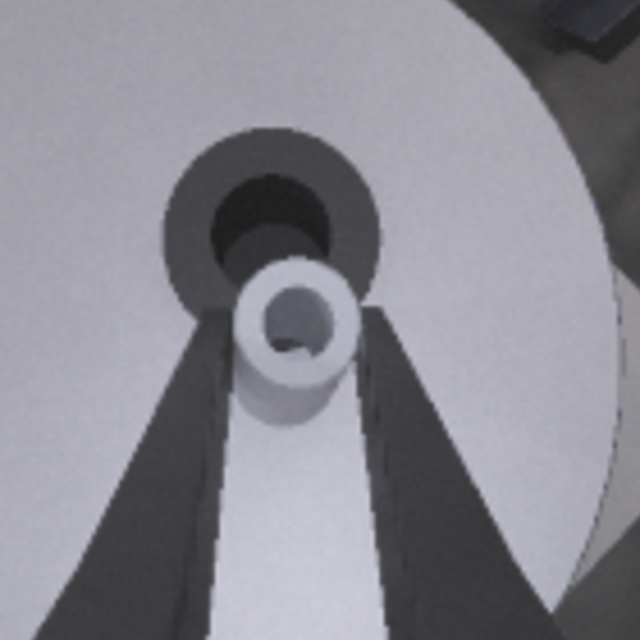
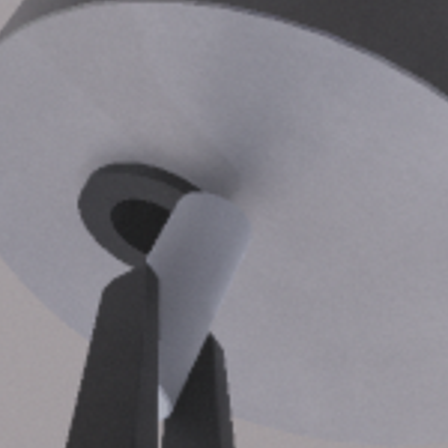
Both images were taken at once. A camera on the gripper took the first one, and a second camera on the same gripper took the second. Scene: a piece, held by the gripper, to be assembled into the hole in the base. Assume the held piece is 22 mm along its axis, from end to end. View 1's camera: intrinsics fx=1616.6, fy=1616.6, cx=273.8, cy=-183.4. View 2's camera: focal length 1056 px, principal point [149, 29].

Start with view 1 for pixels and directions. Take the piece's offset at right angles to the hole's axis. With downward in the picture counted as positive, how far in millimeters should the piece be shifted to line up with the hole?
-11.2 mm
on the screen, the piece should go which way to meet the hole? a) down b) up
b
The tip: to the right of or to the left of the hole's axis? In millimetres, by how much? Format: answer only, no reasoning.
1.0 mm right
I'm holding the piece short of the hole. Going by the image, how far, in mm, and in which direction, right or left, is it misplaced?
1.0 mm, right
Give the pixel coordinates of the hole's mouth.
[271, 234]
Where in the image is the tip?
[283, 369]
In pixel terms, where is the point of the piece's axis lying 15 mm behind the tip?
[293, 339]
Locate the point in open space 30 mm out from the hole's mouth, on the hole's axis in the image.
[264, 145]
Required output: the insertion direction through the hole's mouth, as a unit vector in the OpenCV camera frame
[0.01, 0.44, 0.90]
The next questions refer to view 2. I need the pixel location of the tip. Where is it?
[214, 221]
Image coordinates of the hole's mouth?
[151, 229]
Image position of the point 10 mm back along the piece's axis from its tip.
[178, 292]
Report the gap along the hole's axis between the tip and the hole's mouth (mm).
1.9
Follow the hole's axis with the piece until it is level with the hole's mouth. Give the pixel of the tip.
[220, 208]
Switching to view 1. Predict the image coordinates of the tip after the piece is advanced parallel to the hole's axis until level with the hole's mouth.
[283, 372]
